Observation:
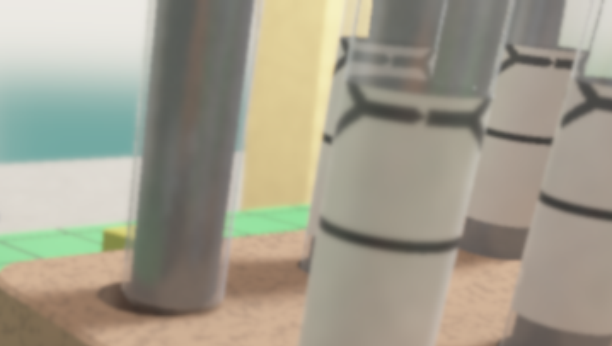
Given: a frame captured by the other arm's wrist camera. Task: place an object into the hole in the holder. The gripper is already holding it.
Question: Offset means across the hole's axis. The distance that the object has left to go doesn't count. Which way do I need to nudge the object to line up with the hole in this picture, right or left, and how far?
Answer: Left, 3 mm
